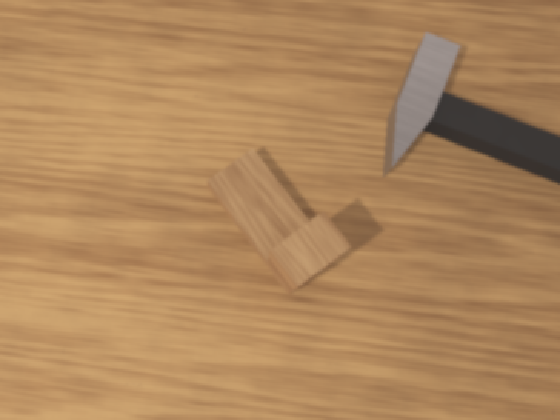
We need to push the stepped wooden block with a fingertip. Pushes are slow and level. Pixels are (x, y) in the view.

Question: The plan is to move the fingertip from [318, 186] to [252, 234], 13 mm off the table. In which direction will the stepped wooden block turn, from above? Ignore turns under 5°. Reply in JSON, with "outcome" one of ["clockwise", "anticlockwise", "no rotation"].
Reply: {"outcome": "anticlockwise"}
